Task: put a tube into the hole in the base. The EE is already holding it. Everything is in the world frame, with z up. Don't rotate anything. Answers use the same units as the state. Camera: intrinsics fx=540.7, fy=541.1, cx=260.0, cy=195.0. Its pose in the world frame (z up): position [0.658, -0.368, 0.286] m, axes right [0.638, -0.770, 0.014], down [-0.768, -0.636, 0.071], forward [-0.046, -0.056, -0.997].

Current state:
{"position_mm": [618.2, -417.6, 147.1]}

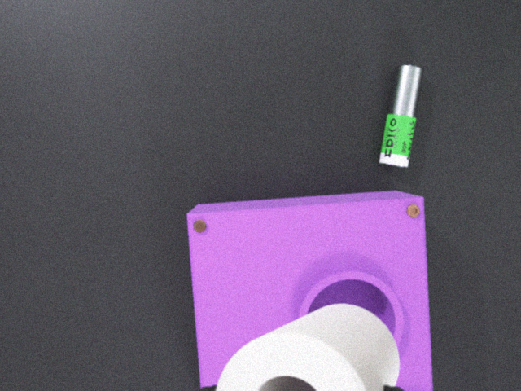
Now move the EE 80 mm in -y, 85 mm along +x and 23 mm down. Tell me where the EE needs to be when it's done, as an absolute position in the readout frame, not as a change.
[703.2, -497.6, 124.1]
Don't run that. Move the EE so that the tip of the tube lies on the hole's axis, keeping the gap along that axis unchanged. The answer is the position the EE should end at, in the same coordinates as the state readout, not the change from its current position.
[624.8, -425.1, 147.1]
